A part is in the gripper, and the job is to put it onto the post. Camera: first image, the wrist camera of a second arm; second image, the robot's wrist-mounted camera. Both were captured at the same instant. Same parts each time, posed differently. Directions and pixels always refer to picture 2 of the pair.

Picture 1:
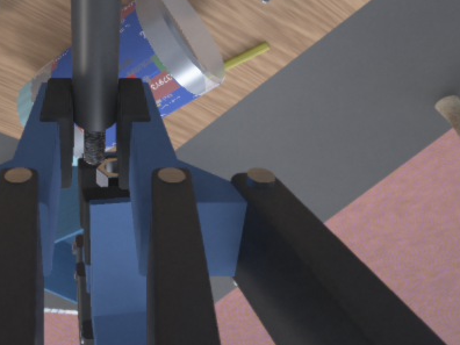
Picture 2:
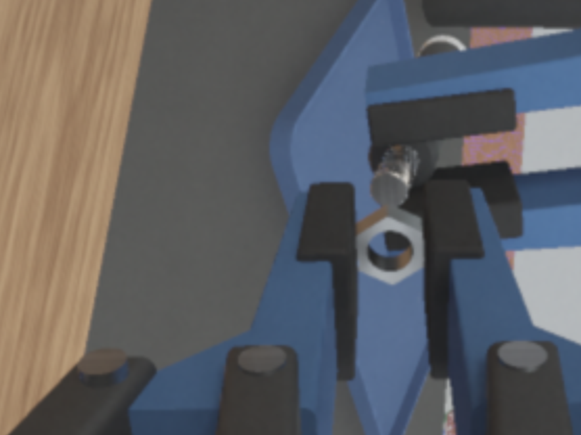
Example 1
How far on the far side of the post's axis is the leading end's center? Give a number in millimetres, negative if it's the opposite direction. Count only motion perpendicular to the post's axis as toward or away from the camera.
+5.5

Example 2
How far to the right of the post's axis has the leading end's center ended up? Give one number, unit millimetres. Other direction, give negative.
+2.8
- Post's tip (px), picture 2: (388, 190)
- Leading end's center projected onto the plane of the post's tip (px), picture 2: (393, 227)
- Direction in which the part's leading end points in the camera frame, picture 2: [0.00, -0.46, 0.89]

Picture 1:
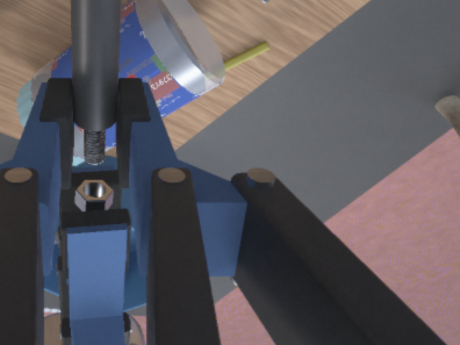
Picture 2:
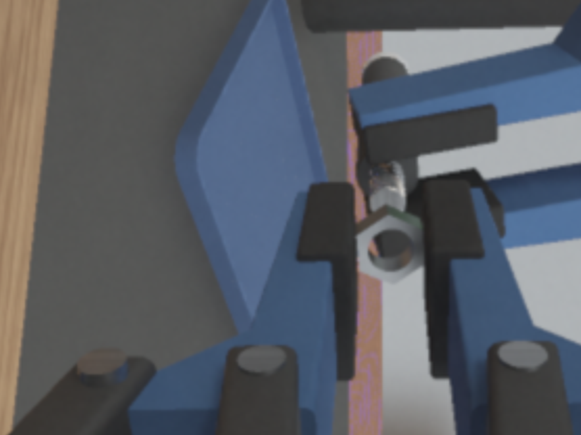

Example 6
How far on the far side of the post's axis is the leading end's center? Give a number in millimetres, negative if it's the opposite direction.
+0.2

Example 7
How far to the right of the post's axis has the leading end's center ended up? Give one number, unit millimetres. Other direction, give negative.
0.0
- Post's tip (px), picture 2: (387, 204)
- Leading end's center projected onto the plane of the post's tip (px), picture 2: (387, 205)
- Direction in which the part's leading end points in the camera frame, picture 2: [-0.08, -0.40, 0.91]
